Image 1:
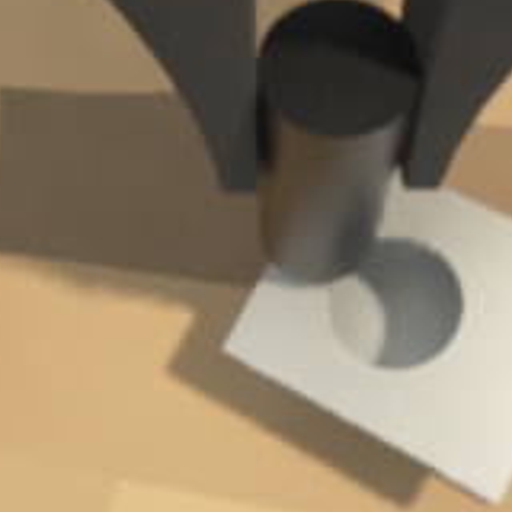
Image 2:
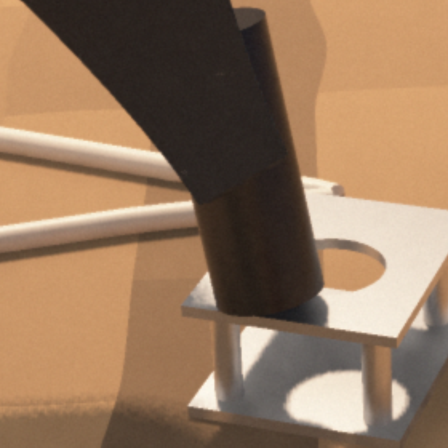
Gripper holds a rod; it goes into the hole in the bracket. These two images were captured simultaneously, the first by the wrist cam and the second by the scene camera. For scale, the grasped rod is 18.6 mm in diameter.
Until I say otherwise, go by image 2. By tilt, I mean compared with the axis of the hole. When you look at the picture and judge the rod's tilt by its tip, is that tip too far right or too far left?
The tip is too far right.
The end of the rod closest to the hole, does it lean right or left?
It leans right.
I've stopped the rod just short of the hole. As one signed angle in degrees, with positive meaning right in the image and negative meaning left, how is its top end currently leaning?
-9°
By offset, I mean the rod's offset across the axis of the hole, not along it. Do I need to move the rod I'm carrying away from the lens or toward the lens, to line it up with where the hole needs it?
I need to move it away from the lens.
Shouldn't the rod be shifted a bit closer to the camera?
No
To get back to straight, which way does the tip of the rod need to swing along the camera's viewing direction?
Away from the camera
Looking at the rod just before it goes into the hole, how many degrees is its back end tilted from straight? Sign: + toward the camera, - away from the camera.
-8°
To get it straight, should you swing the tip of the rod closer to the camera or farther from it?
farther
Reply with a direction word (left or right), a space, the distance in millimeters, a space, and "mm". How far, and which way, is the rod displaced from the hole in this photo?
left 10 mm
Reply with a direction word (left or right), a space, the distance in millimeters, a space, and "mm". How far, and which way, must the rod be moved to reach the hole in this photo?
right 10 mm
